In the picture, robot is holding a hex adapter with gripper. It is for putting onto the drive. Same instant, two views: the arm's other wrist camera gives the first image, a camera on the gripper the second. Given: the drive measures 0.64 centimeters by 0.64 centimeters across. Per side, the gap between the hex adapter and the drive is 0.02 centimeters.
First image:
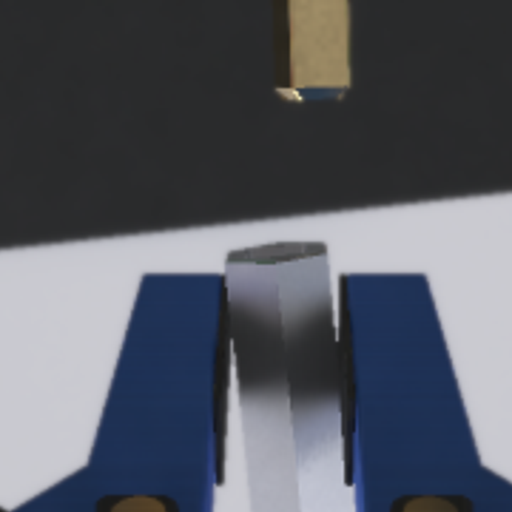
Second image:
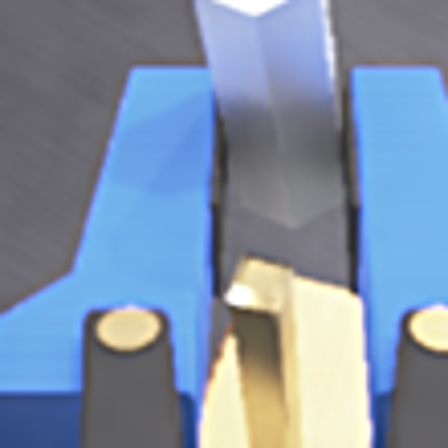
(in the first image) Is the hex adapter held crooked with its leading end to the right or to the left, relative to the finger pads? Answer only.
left

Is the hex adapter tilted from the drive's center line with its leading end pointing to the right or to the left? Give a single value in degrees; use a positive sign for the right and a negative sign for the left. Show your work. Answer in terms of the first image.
Leading end at [276, 251]
20 mm back along its center line: [293, 426]
If it were straight, that would be at [281, 428]
The difference has a component of 12.0 px to the right
At about 8.97 px/mm, that's 12.0 / 8.97 = 1.3 mm
Its back end leans asin(1.3 / 20) = 4° that way, so its leading end points to the left
So: -4

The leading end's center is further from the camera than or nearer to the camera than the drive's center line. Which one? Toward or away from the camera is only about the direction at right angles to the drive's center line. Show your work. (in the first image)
The first image: leading end at [276, 251], drive at [312, 98]
The second image: leading end at [293, 179], drive at [260, 277]
Let g be the gap along the axis, d the offset away from the first image's camera, and s the offset to the right in the first image
s ≈ -4.3 mm
In the first image it looks 16.3 mm out along the axis: 1.0 g - 0.02 d = 16.3
In the second image it looks 10.1 mm out along the axis: 0.47 g + 0.88 d + 0.08 s = 10.1
Solving: g = 16.4 mm, d = 3.1 mm
So: further

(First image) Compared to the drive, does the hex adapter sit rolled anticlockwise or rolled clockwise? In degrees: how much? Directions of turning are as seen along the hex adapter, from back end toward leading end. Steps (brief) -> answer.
Across its leading end, its midline runs from [225, 255] to [327, 246]
Matched to the drive, that would run from [227, 258] to [324, 243]
So it's rolled about 18° anticlockwise
So: anticlockwise, 18 degrees
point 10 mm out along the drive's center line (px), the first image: [314, 194]
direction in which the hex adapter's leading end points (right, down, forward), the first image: [-0.10, -0.98, -0.19]
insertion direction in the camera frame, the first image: [-0.03, -0.99, -0.16]
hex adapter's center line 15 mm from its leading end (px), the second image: [279, 97]
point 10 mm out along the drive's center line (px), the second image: [256, 234]
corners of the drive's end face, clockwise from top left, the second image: [246, 253], [288, 264], [274, 302], [231, 291]
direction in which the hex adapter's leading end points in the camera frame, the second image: [0.10, 0.60, 0.79]
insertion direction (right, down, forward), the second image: [0.03, 0.59, 0.81]
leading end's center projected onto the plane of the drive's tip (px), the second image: [296, 253]
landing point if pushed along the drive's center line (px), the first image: [271, 99]
